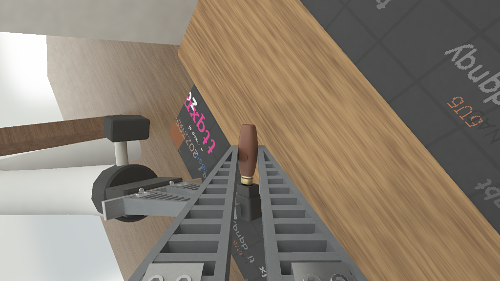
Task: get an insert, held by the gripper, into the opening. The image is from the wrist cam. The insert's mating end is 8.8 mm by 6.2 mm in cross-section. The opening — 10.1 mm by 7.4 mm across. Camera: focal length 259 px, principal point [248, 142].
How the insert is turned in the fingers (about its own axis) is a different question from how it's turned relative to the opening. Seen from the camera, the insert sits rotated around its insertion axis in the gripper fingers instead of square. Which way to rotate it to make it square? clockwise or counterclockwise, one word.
counterclockwise
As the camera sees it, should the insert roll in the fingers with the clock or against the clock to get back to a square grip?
against the clock
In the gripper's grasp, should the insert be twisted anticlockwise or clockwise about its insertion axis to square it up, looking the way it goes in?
Anticlockwise
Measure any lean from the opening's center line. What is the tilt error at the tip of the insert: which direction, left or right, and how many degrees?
Left, 4°
